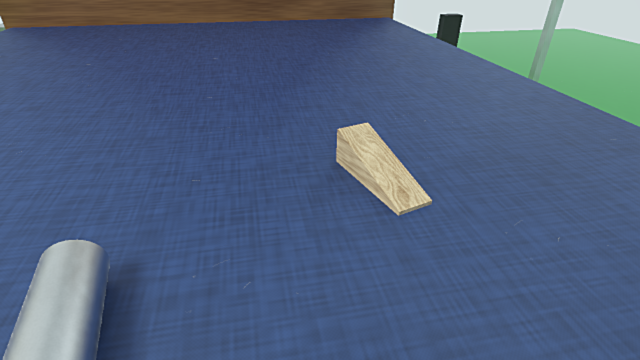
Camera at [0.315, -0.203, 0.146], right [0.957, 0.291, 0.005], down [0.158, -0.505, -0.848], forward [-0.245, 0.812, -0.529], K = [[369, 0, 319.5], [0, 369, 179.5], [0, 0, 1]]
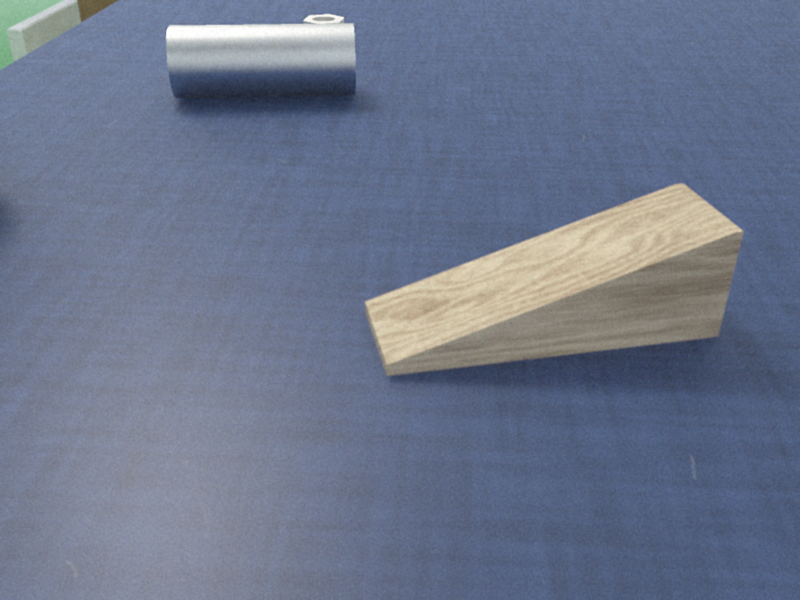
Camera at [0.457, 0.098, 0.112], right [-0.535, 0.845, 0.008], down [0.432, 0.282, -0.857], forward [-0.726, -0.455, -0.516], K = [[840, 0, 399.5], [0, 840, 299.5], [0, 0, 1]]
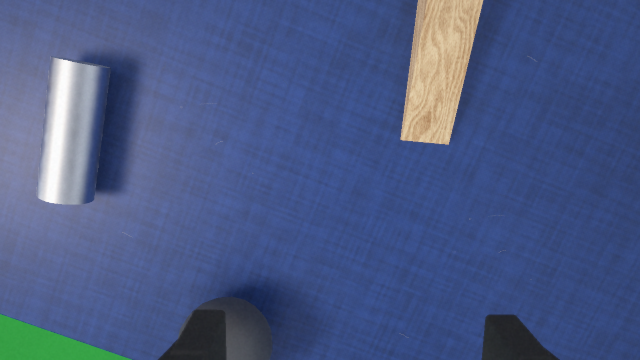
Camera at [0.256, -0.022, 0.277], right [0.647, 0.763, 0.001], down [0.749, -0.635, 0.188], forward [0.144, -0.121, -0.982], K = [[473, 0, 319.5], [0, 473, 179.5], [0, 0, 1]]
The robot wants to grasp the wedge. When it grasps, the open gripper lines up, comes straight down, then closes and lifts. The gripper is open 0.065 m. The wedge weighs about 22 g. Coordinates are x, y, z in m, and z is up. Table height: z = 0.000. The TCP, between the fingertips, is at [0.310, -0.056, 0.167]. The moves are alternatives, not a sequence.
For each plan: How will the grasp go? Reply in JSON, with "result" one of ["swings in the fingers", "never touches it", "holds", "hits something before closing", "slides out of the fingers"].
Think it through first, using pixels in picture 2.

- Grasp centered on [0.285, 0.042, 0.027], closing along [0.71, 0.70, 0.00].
Open fingertips: [541, 169] and [655, 292]
Their height above the table: 0.027 m
Way in: clear.
Between the pads: nothing. They close 0.006 m short of it.
Answer: {"result": "never touches it"}

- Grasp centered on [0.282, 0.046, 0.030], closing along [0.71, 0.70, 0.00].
Open fingertips: [558, 161] and [679, 281]
Their height above the table: 0.030 m
Way in: clear.
Between the pads: nothing. They close 0.007 m short of it.
Answer: {"result": "never touches it"}

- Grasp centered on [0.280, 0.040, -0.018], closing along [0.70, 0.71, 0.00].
Open fingertips: [526, 307] and [624, 450]
Their height above the table: -0.018 m
Way in: a finger hits the table at [546, 240].
Answer: {"result": "hits something before closing"}

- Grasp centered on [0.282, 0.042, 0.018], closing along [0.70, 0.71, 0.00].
Open fingertips: [539, 200] and [653, 326]
Their height above the table: 0.018 m
Way in: clear.
The fingers overlap it by 0.004 m from their tips.
Width at the pads: 0.027 m
Once gripped, the pads press on it head-on.
Weight: about 22 g
Center of mass: [584, 285], 0.001 m horizontally from the middle of where it's gripped
The pads can hold that.
Answer: {"result": "holds"}

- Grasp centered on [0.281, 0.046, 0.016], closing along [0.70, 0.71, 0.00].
Open fingertips: [553, 208] and [672, 338]
Their height above the table: 0.016 m
Way in: clear.
The fingers overlap it by 0.007 m from their tips.
Width at the pads: 0.027 m
Once gripped, the pads press on it head-on.
Weight: about 22 g
Center of mass: [584, 285], 0.004 m horizontally from the middle of where it's gripped
The pads can hold that.
Answer: {"result": "holds"}
